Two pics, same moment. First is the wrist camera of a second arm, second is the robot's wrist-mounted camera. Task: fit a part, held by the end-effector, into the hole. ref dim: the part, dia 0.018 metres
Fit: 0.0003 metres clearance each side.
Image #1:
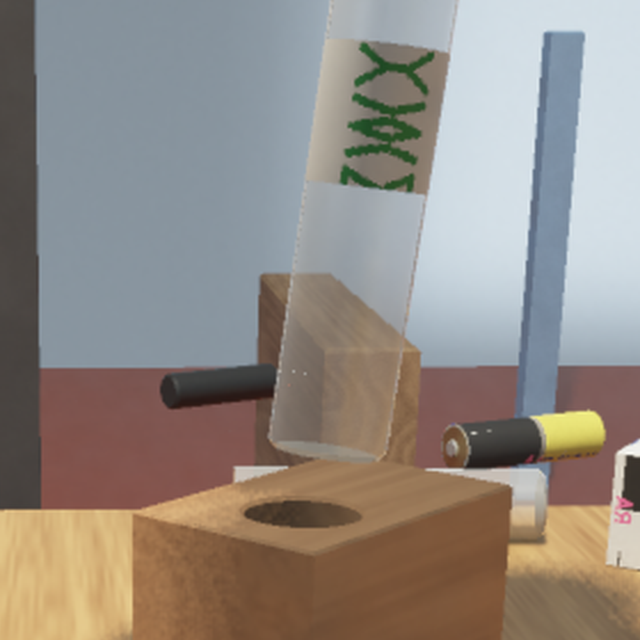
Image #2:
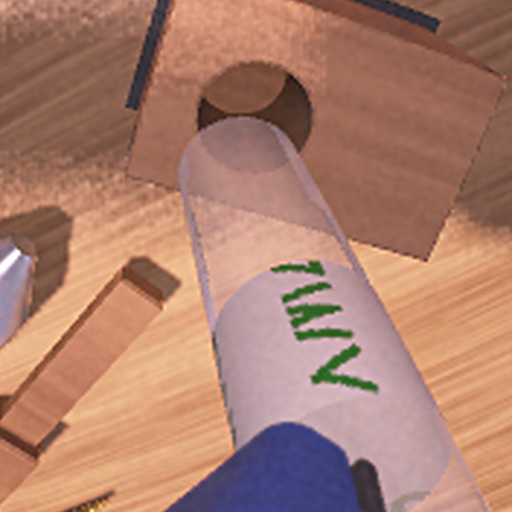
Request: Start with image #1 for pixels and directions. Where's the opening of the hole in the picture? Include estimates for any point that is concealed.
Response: [302, 511]
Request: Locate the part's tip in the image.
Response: [326, 451]
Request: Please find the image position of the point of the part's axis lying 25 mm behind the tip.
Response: [351, 286]
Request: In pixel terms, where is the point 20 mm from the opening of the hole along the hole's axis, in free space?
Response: [307, 385]
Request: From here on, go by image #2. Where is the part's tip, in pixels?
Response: [237, 171]
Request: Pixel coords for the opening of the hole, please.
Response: [255, 120]
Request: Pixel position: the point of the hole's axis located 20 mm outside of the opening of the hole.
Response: [267, 164]
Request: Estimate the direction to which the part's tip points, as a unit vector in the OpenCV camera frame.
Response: [-0.14, -0.49, 0.86]
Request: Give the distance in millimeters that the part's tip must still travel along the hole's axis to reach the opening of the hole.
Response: 10.7 mm
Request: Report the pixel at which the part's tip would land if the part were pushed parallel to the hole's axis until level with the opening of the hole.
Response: [233, 148]
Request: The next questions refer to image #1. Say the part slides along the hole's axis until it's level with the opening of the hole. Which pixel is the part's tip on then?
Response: [323, 519]
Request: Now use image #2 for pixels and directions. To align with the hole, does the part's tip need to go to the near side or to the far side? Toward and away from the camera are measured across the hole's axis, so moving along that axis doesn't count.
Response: Near side
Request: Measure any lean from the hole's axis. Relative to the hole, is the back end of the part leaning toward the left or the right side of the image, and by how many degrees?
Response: Toward the right side, 4.8 degrees
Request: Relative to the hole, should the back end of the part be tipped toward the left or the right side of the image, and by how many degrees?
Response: Toward the left side, 4.8 degrees
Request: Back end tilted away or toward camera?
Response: away
